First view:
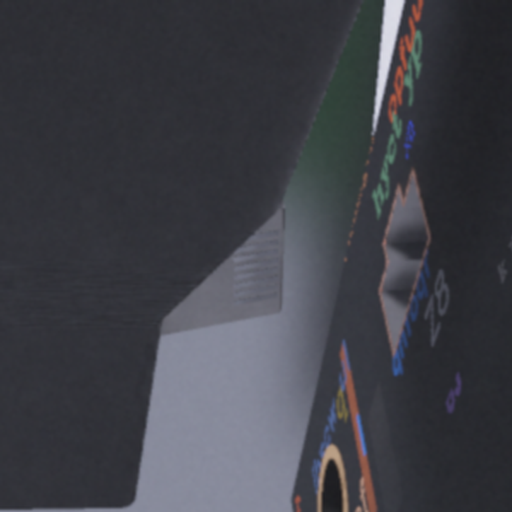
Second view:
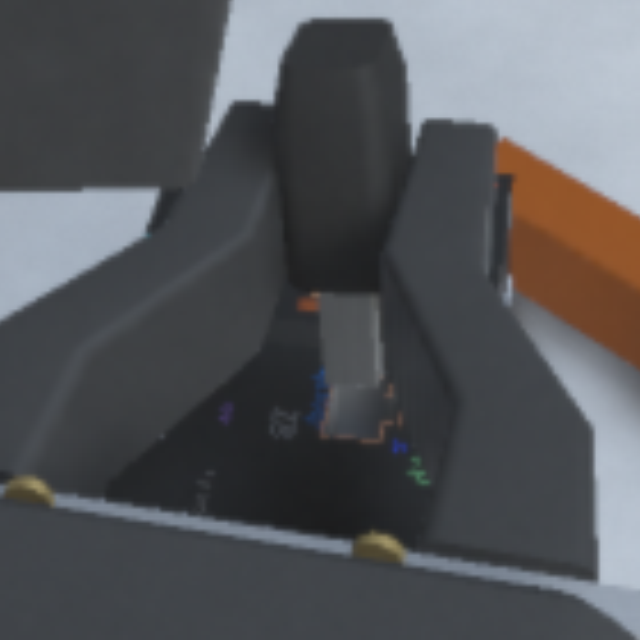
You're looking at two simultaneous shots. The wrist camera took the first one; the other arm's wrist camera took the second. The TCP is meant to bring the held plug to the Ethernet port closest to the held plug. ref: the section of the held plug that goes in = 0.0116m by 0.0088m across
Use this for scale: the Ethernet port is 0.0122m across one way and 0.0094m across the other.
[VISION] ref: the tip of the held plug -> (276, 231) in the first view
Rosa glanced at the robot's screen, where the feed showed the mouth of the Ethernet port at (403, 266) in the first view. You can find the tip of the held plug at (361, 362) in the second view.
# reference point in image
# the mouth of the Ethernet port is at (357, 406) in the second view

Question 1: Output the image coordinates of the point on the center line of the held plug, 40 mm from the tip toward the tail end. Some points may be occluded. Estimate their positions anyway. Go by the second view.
(339, 78)
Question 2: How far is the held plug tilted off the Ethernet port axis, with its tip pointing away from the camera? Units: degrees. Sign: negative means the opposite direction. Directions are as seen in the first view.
-2
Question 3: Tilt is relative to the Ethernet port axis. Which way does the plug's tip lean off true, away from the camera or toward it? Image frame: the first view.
Toward
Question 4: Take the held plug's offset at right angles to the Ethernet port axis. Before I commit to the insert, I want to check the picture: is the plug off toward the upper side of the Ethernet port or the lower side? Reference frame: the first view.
It's off toward the upper side in the picture.
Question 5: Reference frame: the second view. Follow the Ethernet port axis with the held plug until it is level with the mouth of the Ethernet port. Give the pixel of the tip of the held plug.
(361, 424)
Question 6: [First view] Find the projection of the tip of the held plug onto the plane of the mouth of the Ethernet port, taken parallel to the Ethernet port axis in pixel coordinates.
(410, 224)
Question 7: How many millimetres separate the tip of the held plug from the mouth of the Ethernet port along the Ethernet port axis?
10.7 mm
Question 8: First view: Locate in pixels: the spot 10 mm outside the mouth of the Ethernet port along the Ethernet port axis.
(280, 273)
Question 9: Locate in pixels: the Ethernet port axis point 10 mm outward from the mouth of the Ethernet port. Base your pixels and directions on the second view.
(356, 348)
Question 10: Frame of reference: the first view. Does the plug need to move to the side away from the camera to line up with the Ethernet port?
Yes
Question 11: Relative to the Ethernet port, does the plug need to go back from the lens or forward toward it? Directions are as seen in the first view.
Back from the lens, 1.5 mm.
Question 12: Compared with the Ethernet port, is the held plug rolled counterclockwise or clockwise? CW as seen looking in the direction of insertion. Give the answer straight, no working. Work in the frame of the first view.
clockwise
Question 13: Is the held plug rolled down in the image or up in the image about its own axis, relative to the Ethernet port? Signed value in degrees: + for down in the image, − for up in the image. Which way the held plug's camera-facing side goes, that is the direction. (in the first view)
4
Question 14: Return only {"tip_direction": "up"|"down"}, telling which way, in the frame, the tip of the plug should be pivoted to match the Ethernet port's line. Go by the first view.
{"tip_direction": "down"}
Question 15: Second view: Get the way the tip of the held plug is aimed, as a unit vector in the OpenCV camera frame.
[0.15, 0.84, 0.52]
